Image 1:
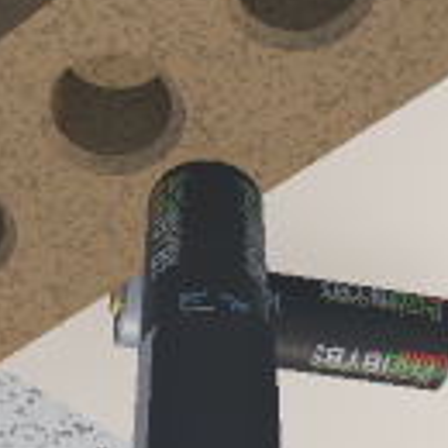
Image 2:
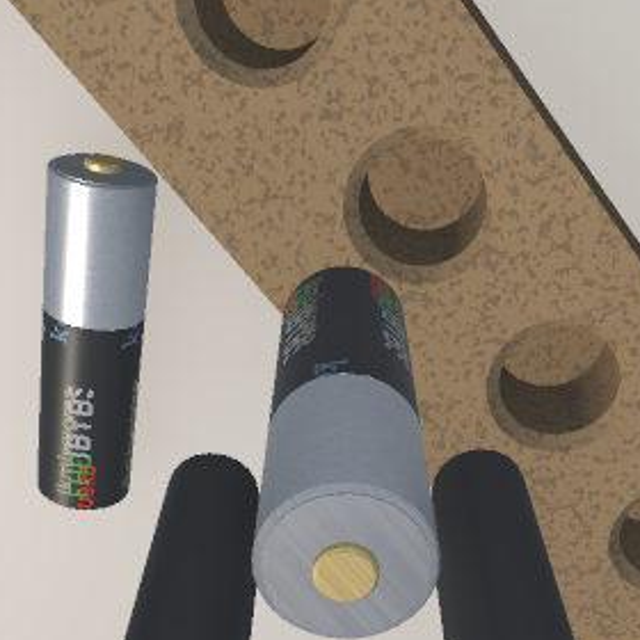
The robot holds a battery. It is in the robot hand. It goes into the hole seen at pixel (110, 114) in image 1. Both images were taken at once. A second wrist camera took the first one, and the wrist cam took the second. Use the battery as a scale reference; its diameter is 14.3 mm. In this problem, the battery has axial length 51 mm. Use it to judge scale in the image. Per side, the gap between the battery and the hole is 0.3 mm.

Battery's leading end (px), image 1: (205, 208)
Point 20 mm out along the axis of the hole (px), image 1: (104, 218)
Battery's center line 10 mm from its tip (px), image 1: (205, 254)
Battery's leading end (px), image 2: (343, 324)
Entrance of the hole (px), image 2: (422, 208)
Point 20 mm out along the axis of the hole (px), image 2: (416, 264)
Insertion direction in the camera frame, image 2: [0.13, -0.54, 0.83]
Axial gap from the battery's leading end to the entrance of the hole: 7.5 mm
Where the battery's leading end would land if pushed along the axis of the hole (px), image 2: (348, 302)
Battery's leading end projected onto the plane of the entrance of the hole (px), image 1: (205, 171)
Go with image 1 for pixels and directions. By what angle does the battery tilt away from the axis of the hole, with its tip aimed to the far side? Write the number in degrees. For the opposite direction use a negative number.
+6
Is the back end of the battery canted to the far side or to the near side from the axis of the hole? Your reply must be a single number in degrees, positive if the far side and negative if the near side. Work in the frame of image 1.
-6
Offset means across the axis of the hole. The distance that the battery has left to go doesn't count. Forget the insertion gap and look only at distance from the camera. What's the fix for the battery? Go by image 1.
Move it toward the camera.
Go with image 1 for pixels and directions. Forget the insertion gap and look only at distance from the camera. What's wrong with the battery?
Too far from the camera.
